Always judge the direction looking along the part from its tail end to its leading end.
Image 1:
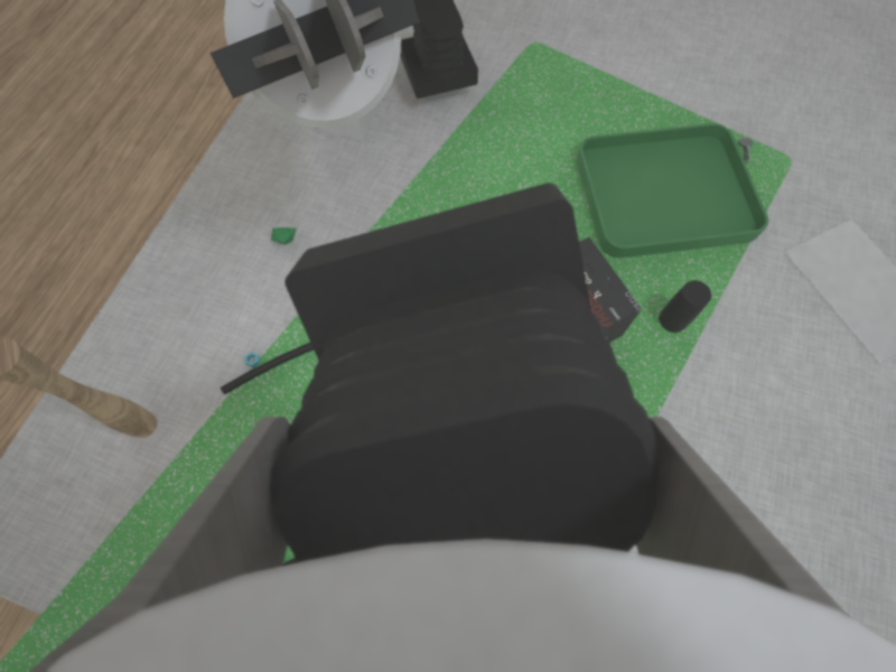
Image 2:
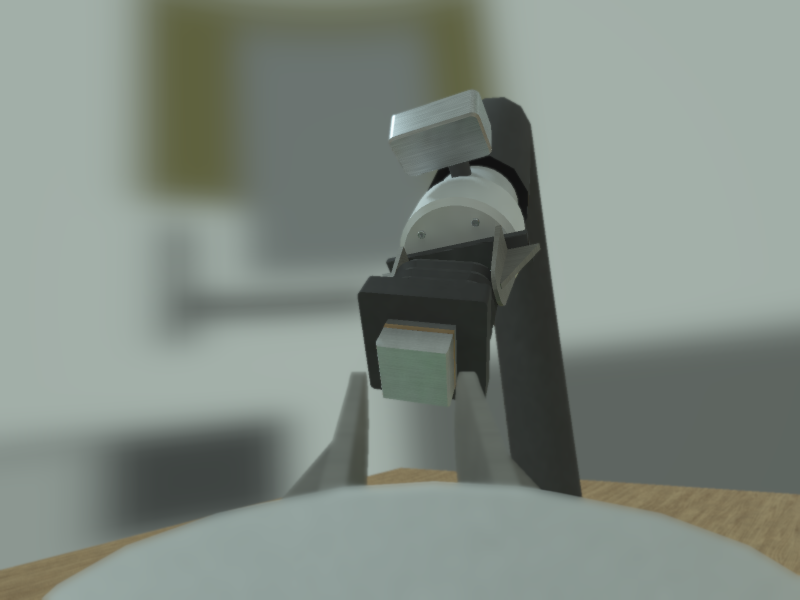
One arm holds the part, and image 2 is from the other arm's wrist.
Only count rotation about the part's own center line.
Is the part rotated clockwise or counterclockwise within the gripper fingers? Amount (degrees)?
counterclockwise, 15.6°
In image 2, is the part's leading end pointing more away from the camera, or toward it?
toward
